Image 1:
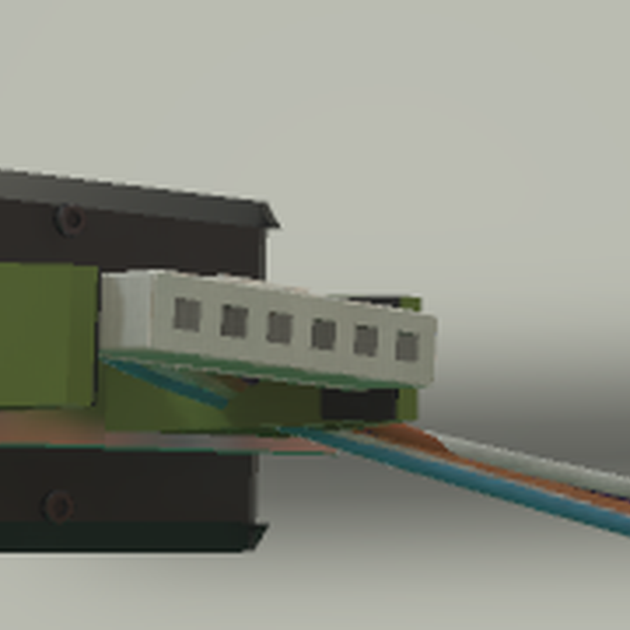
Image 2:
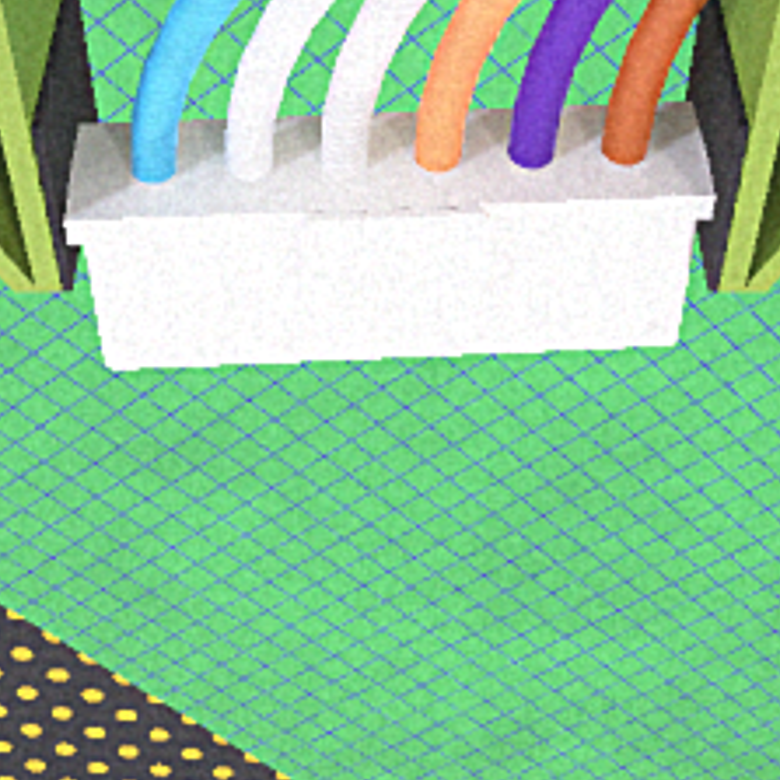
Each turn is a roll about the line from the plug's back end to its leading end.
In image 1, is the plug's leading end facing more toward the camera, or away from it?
toward

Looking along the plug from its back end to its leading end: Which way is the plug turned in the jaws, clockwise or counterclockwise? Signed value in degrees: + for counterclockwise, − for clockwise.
+3

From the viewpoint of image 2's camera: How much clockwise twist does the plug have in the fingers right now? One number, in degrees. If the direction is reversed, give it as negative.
-3

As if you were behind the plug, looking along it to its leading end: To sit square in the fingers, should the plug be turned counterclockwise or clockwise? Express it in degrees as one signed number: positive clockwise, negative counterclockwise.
+3
